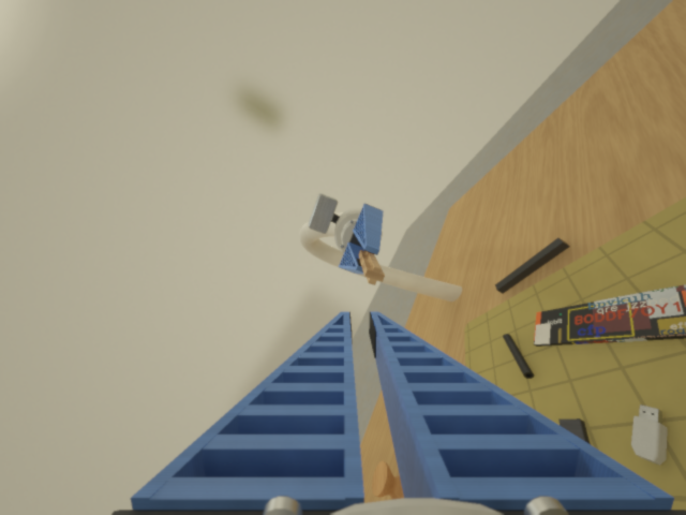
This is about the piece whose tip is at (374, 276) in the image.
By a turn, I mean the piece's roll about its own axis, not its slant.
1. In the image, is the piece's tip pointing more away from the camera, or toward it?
Toward
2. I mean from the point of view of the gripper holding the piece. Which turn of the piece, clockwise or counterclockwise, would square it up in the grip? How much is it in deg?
Counterclockwise, 3.6°
